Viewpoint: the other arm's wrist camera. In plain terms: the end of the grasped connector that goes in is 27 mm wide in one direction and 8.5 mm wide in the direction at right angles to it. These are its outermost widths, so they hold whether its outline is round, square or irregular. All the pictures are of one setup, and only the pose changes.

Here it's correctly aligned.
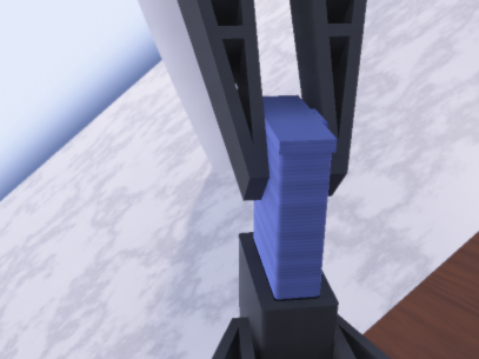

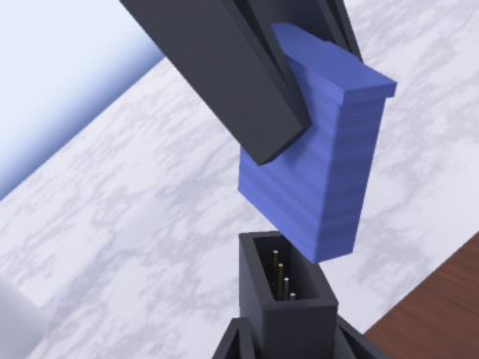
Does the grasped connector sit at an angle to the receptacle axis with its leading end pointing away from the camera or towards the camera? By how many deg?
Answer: away, 8 degrees
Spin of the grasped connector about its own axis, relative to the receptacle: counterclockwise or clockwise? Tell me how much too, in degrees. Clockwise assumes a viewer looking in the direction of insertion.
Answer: counterclockwise, 21 degrees
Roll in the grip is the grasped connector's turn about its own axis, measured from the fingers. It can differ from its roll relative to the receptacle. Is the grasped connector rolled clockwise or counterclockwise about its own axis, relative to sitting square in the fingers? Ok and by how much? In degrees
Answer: clockwise, 19 degrees
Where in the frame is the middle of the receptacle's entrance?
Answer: (283, 265)

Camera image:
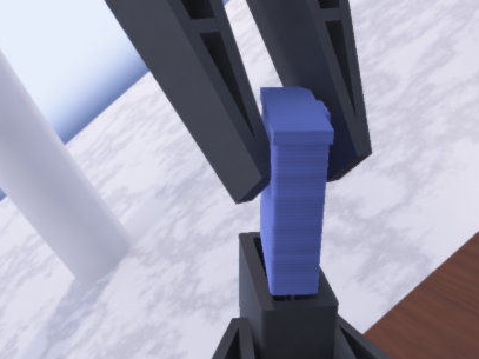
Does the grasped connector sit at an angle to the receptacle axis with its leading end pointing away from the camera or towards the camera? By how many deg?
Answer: 0 degrees
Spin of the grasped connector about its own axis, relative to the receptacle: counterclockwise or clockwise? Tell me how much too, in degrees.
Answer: clockwise, 5 degrees
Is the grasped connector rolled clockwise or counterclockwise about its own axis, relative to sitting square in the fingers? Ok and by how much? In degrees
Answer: clockwise, 29 degrees
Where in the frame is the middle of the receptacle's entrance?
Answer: (283, 265)

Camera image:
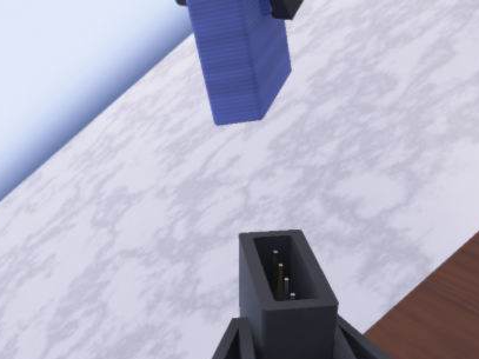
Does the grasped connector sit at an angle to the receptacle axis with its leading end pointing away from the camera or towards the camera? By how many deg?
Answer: away, 2 degrees
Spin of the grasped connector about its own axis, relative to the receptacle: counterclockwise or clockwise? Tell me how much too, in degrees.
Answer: clockwise, 22 degrees
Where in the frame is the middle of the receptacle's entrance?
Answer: (283, 265)

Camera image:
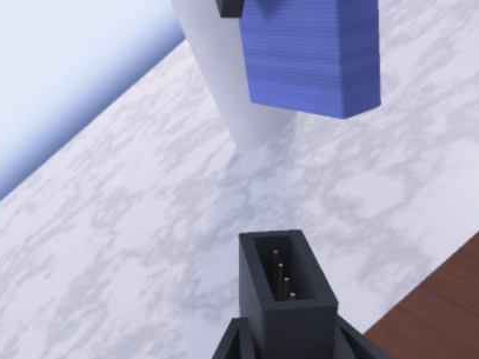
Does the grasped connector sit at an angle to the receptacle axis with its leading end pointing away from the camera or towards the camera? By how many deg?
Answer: 0 degrees
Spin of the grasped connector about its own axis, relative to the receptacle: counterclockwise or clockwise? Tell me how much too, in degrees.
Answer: counterclockwise, 26 degrees
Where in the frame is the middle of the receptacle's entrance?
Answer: (283, 265)

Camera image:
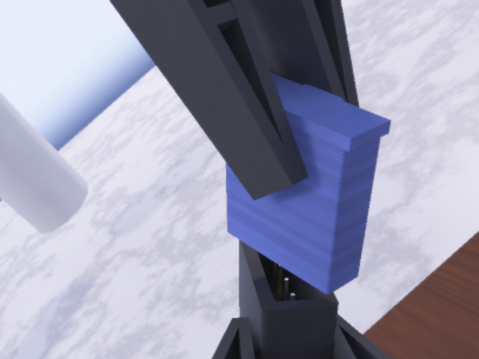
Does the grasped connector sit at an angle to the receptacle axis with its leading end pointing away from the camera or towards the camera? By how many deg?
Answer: away, 8 degrees
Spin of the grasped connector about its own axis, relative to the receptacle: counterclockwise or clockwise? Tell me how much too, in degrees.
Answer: counterclockwise, 34 degrees
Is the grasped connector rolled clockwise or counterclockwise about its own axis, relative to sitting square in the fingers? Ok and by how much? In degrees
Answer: 0 degrees
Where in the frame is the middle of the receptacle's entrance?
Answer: (283, 265)

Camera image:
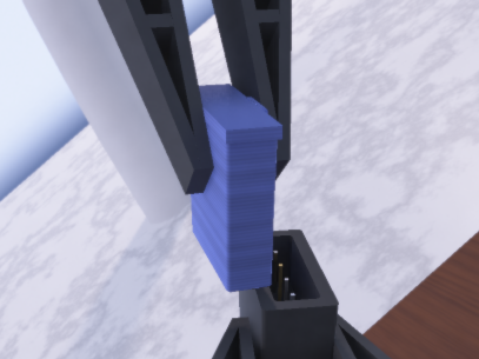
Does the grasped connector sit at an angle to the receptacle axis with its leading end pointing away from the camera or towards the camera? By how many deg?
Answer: 0 degrees
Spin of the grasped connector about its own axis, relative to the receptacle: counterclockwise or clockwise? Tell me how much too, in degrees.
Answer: counterclockwise, 10 degrees
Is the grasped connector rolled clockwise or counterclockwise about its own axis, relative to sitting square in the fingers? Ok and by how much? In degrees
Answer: 0 degrees
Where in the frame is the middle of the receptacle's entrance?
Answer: (283, 265)

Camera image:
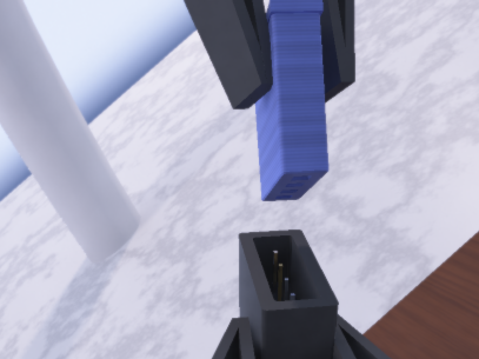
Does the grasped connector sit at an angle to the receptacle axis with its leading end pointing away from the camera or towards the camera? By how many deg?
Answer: towards, 31 degrees
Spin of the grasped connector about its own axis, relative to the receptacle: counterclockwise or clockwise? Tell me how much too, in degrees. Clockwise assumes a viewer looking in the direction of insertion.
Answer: clockwise, 1 degree
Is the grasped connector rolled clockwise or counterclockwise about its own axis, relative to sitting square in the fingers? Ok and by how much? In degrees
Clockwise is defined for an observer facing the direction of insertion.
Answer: clockwise, 23 degrees
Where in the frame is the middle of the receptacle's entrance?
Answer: (283, 265)
